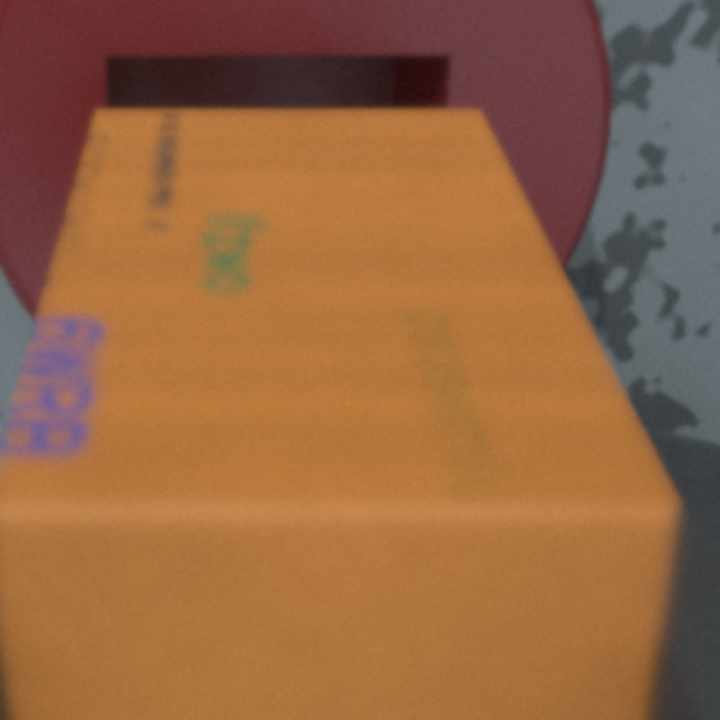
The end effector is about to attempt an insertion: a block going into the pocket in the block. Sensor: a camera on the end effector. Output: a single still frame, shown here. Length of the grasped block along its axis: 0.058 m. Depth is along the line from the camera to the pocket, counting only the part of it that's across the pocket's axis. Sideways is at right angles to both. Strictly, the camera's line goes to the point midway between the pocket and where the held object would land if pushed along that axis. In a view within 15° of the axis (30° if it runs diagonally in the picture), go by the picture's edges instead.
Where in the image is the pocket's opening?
(277, 164)
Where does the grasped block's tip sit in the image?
(286, 220)
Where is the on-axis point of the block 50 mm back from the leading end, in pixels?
(318, 584)
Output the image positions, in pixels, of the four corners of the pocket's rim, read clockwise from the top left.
(105, 55), (451, 54), (437, 265), (106, 273)
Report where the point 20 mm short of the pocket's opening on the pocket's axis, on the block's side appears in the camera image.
(320, 232)
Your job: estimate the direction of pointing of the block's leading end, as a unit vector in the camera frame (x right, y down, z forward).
[0.00, -0.37, 0.93]
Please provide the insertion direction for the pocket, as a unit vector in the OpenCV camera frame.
[-0.14, -0.30, 0.94]
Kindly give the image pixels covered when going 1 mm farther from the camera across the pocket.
10.6
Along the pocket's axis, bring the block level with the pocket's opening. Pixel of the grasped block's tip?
(260, 174)
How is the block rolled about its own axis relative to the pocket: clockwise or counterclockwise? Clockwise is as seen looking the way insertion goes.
Counterclockwise
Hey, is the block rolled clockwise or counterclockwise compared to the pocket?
Counterclockwise
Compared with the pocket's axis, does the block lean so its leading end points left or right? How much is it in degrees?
Right, 8.8 degrees
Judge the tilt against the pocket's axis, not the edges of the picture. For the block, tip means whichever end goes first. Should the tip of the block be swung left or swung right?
It should be swung left.
